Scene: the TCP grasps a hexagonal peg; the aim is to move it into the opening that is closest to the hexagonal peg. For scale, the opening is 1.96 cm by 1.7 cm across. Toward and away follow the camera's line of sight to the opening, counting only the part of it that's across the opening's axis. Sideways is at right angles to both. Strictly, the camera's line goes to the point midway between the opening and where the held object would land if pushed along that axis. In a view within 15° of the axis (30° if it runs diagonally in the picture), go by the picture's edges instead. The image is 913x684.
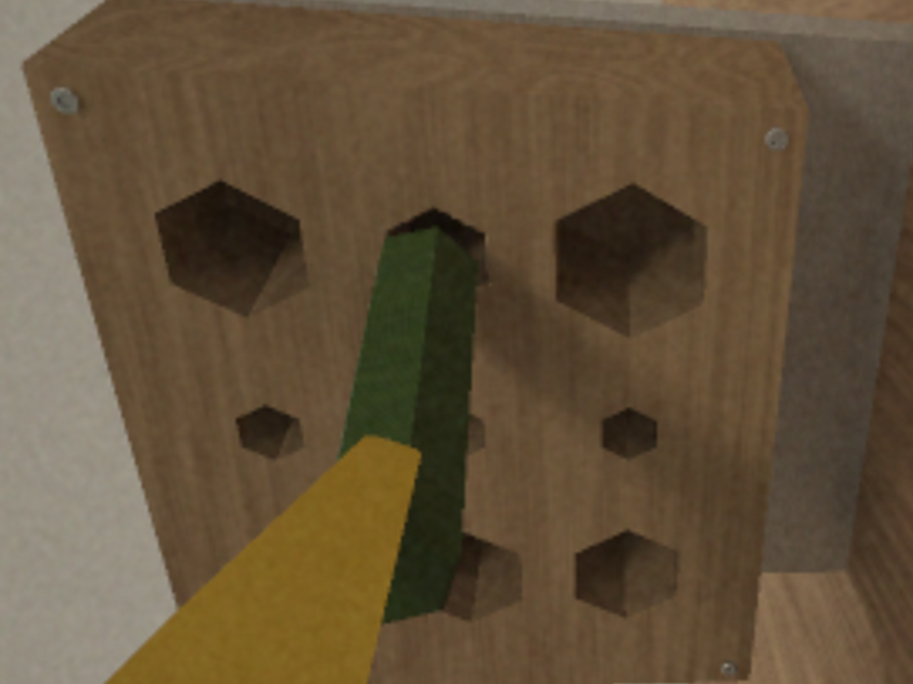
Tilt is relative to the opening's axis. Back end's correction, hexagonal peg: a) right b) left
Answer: b

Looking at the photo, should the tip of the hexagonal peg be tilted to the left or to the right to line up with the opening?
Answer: To the right.

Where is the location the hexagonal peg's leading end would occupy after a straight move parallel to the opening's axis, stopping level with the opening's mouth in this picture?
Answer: (430, 257)

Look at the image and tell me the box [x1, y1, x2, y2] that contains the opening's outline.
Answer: [389, 212, 487, 301]

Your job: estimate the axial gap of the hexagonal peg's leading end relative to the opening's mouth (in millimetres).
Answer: 5 mm

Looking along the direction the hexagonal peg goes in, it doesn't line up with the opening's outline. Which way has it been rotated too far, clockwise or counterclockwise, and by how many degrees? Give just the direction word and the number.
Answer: clockwise 17

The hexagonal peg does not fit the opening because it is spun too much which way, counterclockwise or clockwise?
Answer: clockwise

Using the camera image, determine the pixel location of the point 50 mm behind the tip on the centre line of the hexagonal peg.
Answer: (406, 423)

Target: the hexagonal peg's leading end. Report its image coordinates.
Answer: (426, 270)

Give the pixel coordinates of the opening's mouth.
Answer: (439, 258)
